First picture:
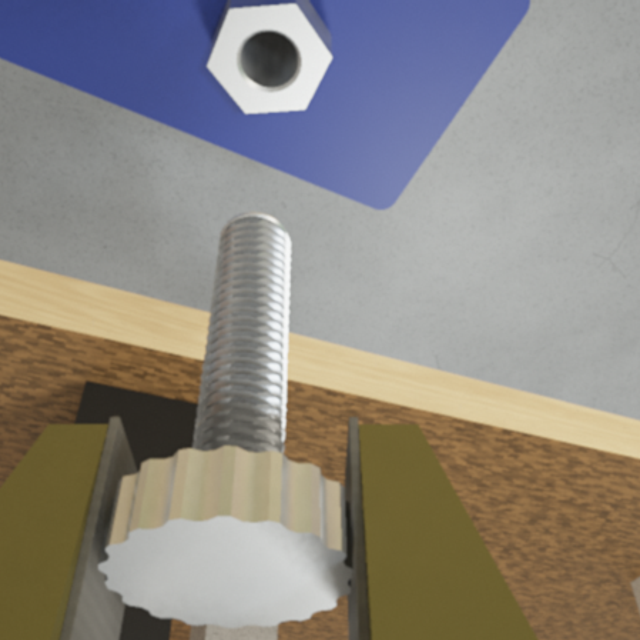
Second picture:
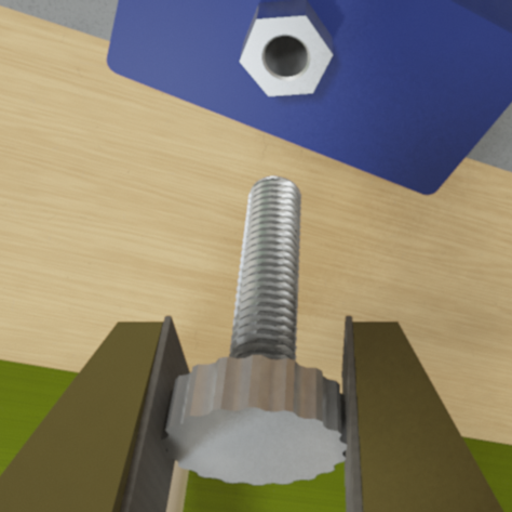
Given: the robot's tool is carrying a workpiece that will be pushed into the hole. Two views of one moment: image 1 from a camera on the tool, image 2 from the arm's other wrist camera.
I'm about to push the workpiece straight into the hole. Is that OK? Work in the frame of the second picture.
Yes. It's lined up and straight, so push it straight in.
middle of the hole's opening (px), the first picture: x=269, y=61
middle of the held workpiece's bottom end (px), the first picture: x=255, y=238
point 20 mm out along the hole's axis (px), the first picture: x=263, y=133
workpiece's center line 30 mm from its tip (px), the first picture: x=237, y=467
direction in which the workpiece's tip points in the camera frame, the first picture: [0.00, -0.74, 0.67]
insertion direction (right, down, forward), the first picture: [0.00, -0.74, 0.67]
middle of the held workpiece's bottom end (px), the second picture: x=275, y=194
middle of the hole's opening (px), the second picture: x=286, y=58
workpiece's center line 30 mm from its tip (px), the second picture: x=262, y=367
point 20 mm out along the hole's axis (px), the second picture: x=281, y=113
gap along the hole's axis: 41.8 mm
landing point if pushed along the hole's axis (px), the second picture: x=286, y=58
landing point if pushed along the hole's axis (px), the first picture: x=269, y=60
